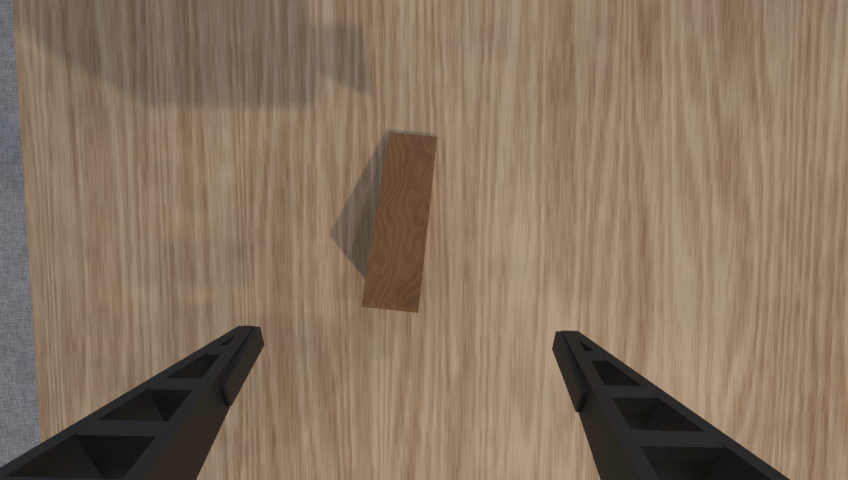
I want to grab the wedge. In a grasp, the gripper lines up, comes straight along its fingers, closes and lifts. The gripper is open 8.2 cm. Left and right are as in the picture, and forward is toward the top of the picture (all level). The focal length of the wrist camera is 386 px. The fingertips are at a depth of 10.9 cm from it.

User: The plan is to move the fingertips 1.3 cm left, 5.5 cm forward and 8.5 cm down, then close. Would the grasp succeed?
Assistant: No

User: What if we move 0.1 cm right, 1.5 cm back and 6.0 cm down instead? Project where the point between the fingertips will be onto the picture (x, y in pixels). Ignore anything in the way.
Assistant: [418, 329]

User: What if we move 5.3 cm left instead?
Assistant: [221, 337]

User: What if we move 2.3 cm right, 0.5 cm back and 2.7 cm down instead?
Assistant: [476, 329]

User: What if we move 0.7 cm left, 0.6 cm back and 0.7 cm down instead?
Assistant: [387, 348]
